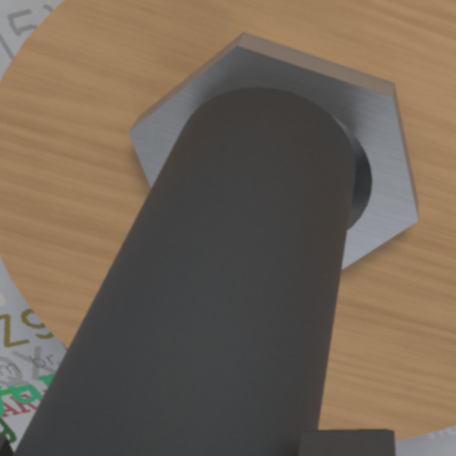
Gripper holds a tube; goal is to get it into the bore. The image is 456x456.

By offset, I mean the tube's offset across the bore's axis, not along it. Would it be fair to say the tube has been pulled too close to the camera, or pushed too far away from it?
pulled
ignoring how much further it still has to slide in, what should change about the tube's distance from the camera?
make it farther
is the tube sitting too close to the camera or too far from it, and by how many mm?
too close to the camera, 7.0 mm
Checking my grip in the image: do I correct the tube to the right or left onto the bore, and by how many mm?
Right, 3.3 mm
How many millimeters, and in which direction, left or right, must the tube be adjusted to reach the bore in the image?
3.3 mm, right
